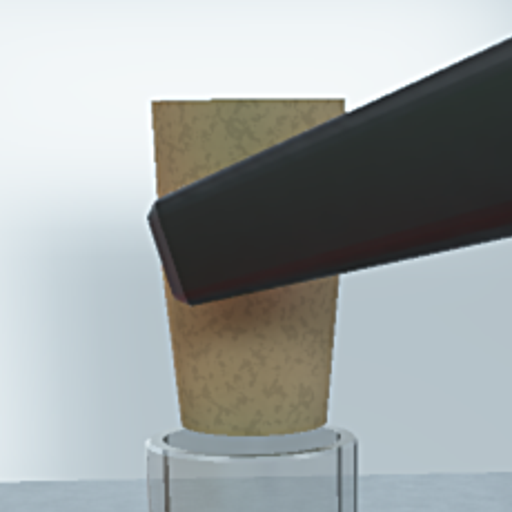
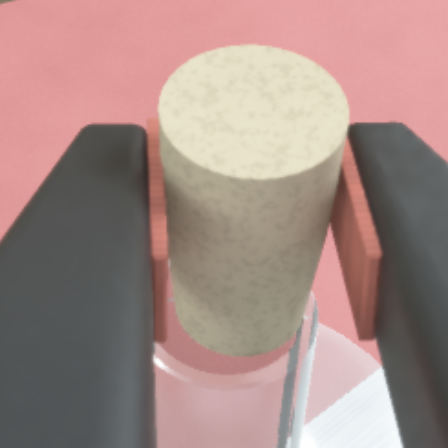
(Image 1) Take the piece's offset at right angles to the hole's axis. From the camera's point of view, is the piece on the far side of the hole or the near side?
The far side
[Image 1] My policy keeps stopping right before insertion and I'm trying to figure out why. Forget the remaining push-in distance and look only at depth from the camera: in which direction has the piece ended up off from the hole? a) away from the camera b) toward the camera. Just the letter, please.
a
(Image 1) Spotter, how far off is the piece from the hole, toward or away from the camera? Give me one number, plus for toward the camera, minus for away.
-1.6 mm
